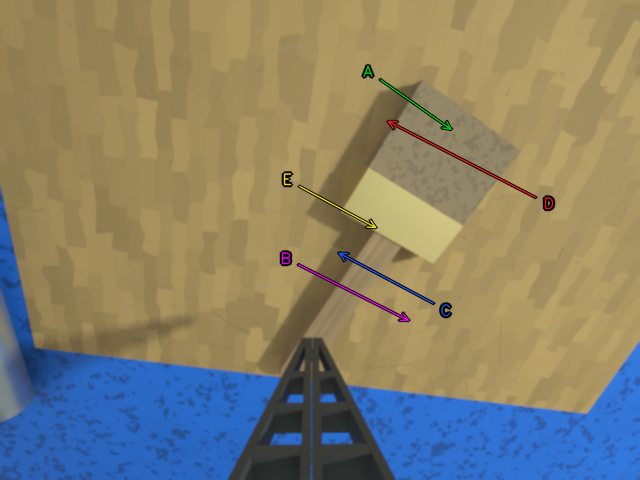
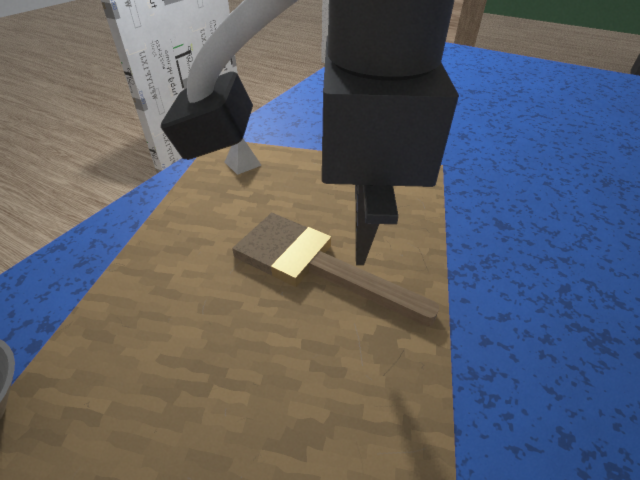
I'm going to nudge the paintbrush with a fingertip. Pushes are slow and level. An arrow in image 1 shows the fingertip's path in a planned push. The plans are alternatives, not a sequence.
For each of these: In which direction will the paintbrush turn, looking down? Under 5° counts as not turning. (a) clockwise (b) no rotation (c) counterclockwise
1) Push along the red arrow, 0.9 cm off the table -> c
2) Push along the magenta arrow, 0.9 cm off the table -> c
